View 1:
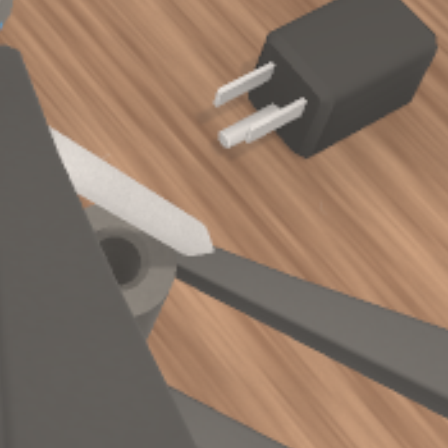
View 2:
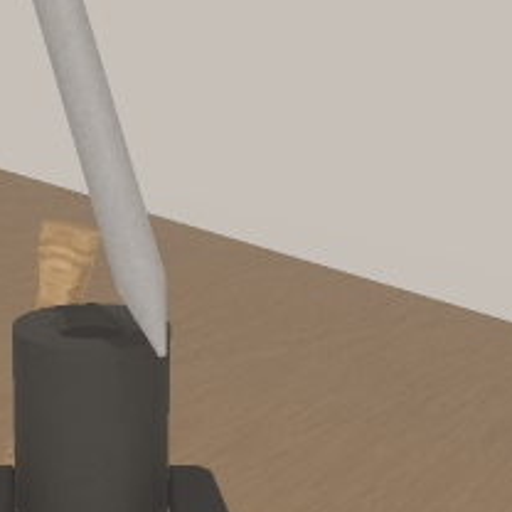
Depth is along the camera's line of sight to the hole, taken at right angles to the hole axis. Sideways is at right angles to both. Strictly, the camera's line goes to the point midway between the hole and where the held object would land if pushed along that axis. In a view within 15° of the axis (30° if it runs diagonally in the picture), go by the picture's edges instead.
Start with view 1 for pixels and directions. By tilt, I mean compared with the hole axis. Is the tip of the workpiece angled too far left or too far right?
Too far right
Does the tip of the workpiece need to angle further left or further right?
Further left
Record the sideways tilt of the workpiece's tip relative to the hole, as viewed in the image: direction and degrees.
Right, 26°
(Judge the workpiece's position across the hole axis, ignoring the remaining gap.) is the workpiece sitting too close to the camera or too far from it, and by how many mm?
too far from the camera, 5.5 mm
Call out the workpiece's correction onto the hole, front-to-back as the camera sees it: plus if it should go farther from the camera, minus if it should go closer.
-5.5 mm
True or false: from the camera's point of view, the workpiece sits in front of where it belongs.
False
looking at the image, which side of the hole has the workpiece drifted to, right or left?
right
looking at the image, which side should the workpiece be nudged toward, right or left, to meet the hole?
left
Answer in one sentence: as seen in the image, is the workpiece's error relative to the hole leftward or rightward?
Its error is rightward.
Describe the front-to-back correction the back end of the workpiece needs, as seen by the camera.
Leaning away from the camera
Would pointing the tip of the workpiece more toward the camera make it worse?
No
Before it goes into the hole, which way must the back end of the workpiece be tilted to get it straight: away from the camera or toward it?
The back end must be tilted 17° away from the camera.
